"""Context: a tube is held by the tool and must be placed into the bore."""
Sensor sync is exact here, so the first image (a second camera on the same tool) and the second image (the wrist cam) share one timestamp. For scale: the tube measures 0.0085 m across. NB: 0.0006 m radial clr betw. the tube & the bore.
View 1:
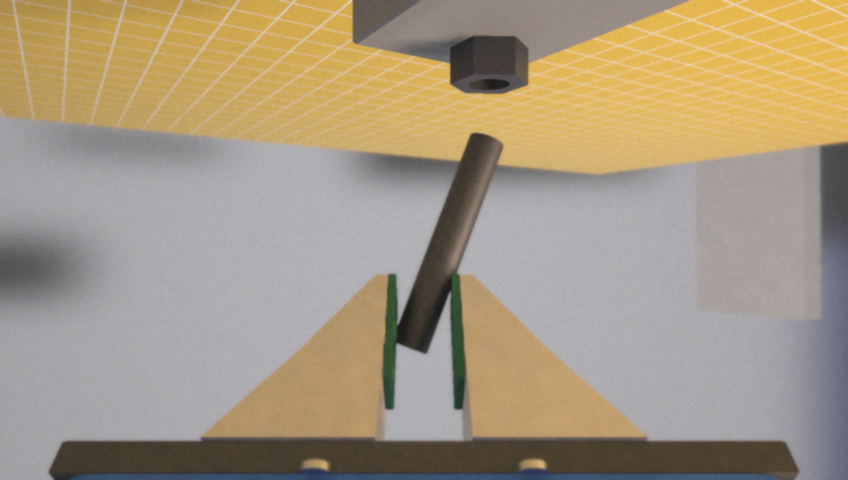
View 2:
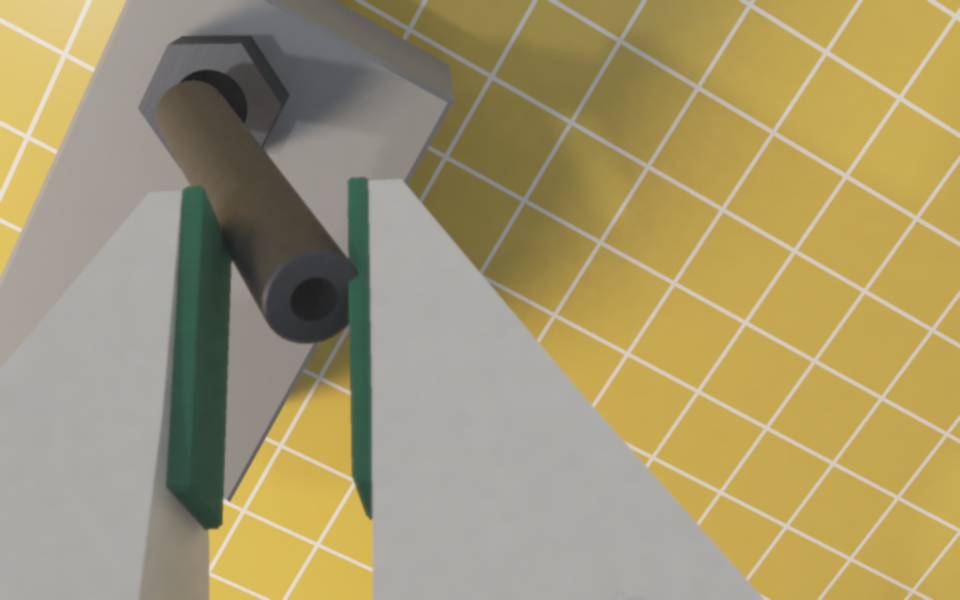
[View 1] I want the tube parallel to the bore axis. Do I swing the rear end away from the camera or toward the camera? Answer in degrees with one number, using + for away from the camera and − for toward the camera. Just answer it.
11
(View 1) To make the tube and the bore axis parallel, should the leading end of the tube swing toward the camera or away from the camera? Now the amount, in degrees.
Toward, 11°
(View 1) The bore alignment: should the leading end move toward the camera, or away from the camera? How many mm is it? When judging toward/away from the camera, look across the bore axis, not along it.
Toward, 1.2 mm
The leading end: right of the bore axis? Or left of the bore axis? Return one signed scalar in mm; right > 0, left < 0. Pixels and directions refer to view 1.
-0.6
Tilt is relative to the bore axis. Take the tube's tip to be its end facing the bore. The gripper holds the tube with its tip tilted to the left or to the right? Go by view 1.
The tip is tilted to the right.
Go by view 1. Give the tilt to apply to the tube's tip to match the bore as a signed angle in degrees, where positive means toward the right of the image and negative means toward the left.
-20°
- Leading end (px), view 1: (486, 141)
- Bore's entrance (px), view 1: (489, 84)
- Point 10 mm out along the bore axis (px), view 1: (489, 127)
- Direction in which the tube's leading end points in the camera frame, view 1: [0.35, -0.92, 0.15]
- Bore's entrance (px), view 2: (209, 107)
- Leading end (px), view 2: (192, 115)
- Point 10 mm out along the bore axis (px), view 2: (195, 121)
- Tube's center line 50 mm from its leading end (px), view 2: (308, 291)
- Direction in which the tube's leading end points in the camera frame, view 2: [-0.40, -0.42, 0.81]
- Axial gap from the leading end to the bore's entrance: 13.1 mm
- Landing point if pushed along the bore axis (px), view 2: (212, 97)
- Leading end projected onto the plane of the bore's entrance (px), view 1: (486, 86)
